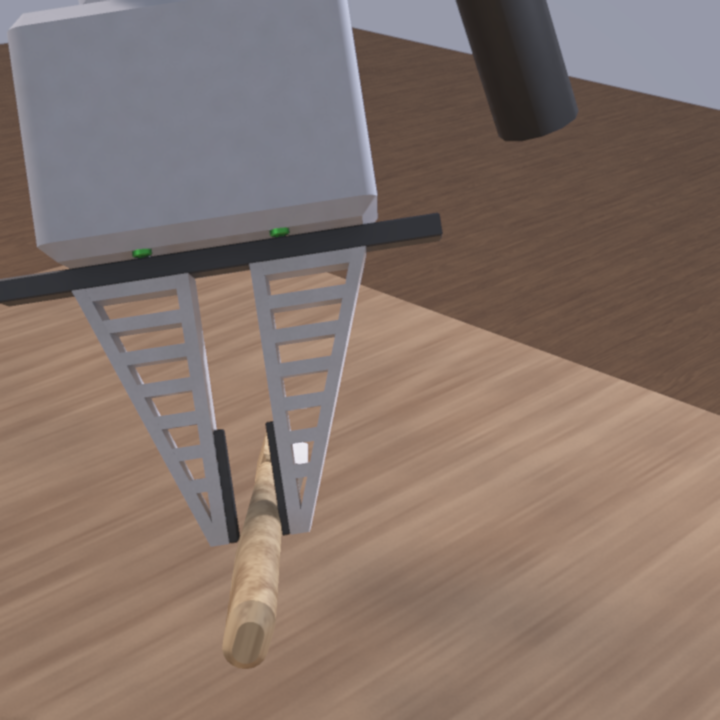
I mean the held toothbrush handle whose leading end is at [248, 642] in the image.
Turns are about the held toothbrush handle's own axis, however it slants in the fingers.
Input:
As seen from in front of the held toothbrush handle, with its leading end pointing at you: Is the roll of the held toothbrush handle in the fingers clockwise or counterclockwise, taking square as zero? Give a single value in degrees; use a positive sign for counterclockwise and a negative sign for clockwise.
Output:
-24

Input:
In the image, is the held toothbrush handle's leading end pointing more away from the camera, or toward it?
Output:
toward

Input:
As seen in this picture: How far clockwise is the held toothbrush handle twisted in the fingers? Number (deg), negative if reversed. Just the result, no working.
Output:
24
